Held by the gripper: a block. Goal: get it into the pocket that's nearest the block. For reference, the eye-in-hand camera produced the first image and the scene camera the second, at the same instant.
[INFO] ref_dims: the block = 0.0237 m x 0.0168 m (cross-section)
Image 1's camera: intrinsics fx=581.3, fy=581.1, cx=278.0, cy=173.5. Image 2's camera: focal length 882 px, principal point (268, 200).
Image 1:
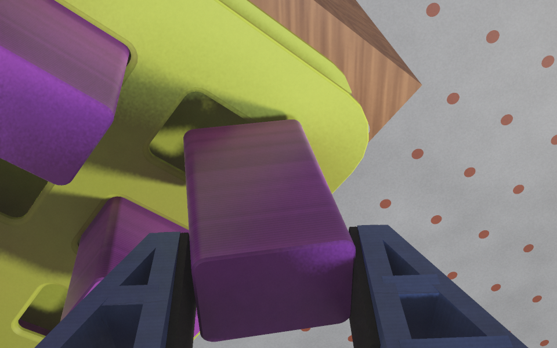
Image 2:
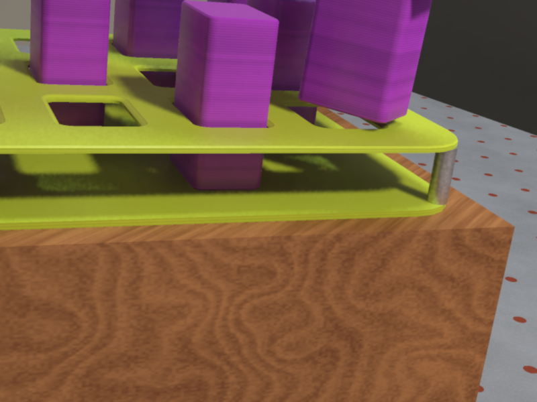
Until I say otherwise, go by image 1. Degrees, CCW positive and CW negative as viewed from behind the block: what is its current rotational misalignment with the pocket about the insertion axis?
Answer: 40°
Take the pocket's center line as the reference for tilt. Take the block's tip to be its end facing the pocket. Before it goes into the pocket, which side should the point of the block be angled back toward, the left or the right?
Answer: It should be angled back toward the right.
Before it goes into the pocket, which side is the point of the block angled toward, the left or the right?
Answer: It's angled toward the left.
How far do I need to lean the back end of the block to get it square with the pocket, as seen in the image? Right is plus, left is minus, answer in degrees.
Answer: -3°
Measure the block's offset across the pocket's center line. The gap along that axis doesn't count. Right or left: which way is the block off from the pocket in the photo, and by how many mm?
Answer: Right, 5.2 mm
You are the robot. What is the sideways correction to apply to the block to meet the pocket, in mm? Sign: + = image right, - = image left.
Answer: -5.2 mm
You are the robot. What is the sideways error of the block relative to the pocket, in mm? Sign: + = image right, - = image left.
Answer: +5.2 mm
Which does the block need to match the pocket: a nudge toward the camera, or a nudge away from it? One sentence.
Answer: It needs a nudge toward the camera.
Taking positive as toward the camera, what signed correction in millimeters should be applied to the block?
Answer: +0.9 mm
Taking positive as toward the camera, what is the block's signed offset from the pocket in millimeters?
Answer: -0.9 mm
